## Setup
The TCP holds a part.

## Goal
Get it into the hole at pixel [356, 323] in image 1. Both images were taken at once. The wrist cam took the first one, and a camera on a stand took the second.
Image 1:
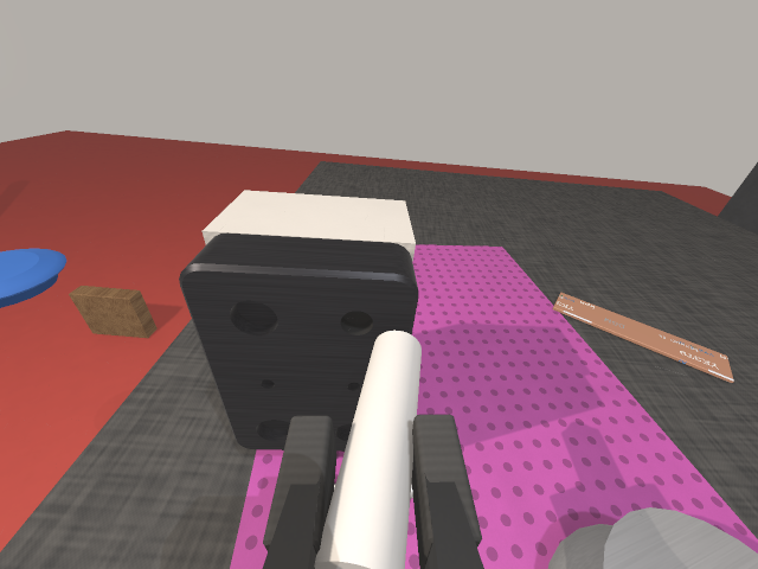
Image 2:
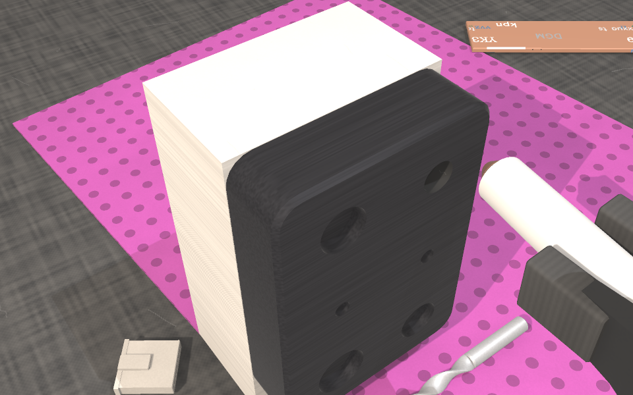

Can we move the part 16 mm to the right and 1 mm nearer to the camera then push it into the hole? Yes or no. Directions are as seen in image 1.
No. That move goes the wrong way. Swing the part's back end 11 degrees to the right and 4 degrees further from the camera, pivoting on its tip. Move the part 16 mm to the left and 1 mm nearer to the camera. Then guide it straight in.
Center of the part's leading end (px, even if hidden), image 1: [399, 337]
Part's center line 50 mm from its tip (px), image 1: [374, 483]
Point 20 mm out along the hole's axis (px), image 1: [354, 365]
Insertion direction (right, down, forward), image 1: [-0.02, -0.57, 0.82]
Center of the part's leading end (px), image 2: [488, 167]
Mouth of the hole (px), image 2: [438, 177]
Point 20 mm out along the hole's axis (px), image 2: [486, 213]
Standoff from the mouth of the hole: 6 mm
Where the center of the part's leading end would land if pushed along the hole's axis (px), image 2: [473, 157]
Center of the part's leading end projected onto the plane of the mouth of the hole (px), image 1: [398, 325]
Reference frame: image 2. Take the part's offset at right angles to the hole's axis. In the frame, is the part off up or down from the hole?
up
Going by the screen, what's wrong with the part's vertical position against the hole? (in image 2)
It's high
